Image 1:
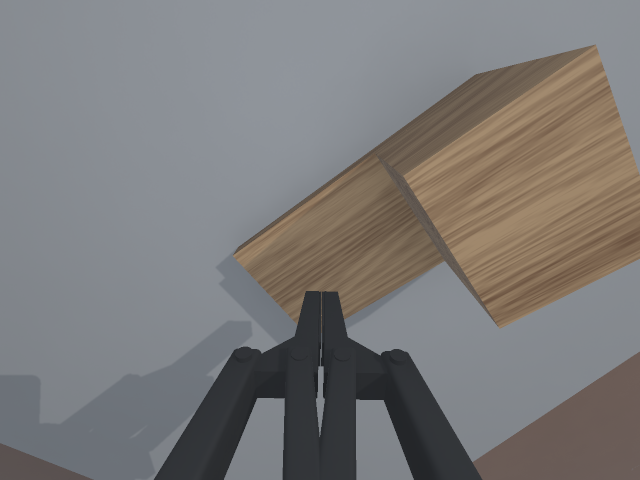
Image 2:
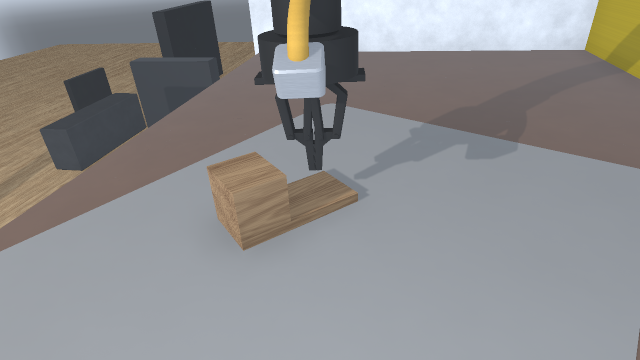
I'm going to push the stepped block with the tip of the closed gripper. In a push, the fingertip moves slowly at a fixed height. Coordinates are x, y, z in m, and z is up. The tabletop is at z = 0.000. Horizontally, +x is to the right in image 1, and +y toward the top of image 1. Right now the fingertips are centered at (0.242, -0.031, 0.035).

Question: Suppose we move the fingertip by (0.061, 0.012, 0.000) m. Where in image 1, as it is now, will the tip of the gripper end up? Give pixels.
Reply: (485, 277)

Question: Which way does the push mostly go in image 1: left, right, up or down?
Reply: right

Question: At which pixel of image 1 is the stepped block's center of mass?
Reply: (446, 205)

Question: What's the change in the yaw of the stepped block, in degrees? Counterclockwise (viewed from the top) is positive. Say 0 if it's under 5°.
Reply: 20
